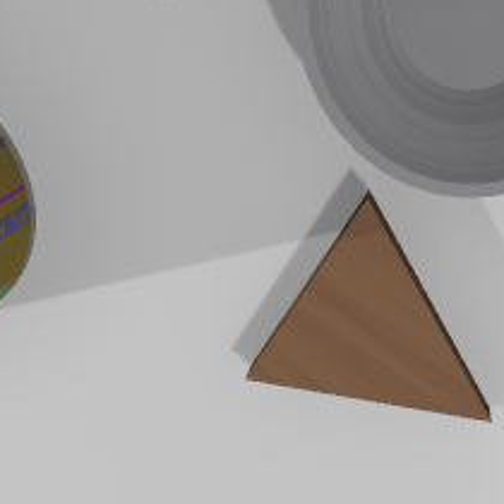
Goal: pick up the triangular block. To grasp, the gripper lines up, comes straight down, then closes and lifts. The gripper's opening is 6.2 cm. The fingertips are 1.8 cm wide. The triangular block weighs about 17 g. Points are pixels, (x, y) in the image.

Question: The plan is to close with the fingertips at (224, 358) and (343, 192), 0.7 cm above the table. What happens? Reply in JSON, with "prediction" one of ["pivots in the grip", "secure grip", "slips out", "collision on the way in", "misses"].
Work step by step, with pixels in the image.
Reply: Way in: a finger hits the triangular block at (366, 215).
Answer: {"prediction": "collision on the way in"}
